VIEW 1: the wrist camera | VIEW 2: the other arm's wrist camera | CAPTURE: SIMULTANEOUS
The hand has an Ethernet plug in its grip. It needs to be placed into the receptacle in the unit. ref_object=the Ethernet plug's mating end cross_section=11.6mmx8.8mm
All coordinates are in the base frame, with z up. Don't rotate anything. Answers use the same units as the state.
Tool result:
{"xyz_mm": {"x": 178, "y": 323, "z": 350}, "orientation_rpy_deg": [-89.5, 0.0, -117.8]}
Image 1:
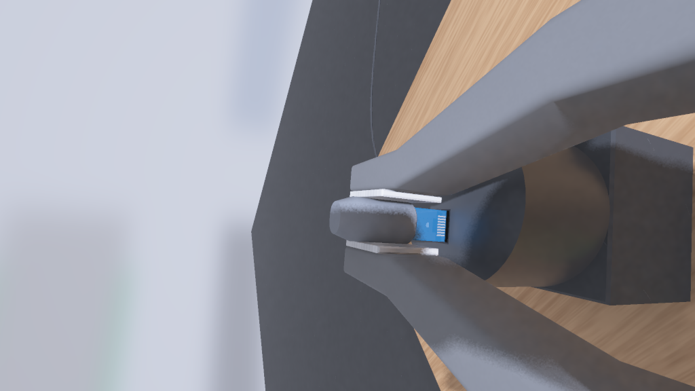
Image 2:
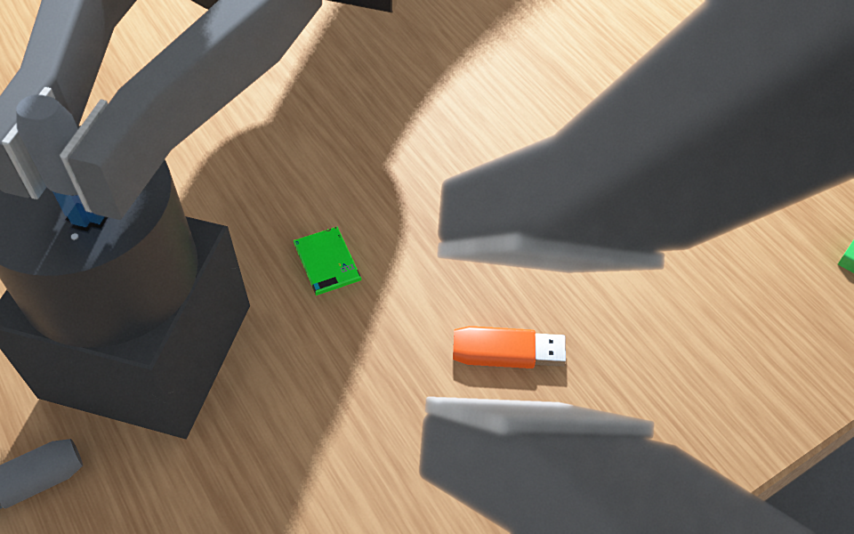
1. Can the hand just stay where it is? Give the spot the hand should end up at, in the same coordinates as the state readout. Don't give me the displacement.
{"x": 178, "y": 323, "z": 350}

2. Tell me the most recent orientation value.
[-89.5, 0.0, -117.8]
